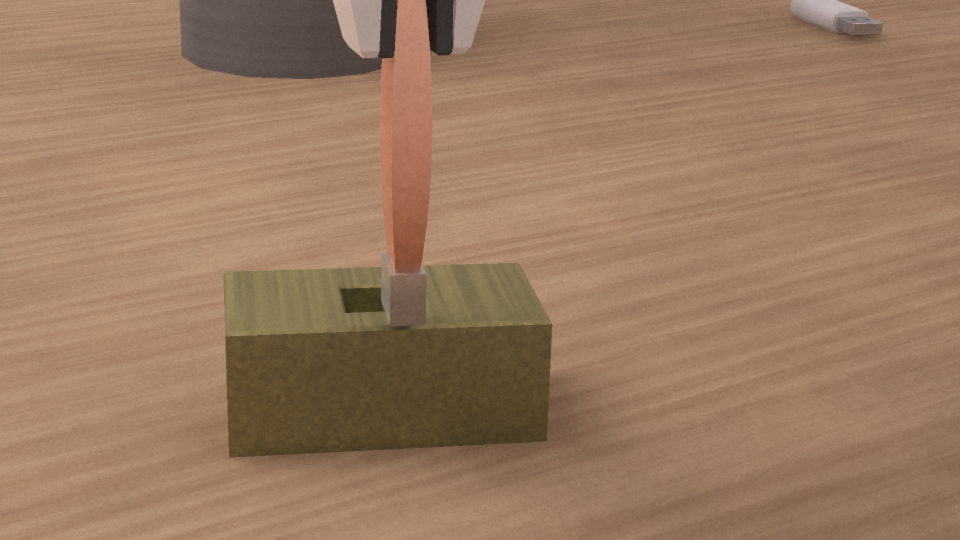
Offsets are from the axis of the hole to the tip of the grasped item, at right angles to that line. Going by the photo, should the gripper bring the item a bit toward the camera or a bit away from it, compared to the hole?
A bit away from the camera, 12.3 mm.
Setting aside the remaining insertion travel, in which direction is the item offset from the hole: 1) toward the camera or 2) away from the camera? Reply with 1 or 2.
1
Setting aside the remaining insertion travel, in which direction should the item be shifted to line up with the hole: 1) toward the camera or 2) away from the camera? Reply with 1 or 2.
2
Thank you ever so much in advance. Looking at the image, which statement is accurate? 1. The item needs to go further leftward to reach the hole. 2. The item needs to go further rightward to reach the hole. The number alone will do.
1
